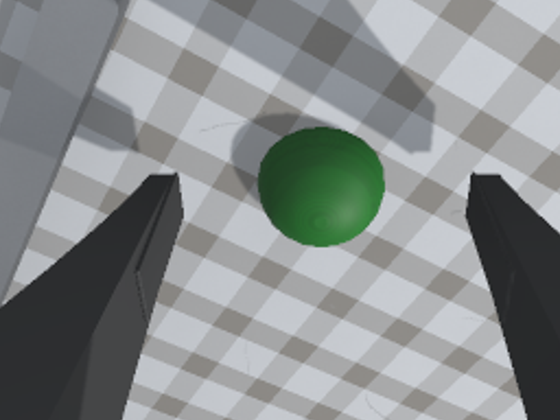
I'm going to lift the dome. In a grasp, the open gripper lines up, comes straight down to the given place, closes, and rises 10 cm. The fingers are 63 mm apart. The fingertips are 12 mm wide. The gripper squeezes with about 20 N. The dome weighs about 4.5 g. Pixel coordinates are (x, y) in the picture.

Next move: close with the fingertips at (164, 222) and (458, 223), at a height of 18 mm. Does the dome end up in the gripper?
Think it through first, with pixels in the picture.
Way in: clear.
Between the pads: nothing. They close 2 mm short of it.
Answer: No
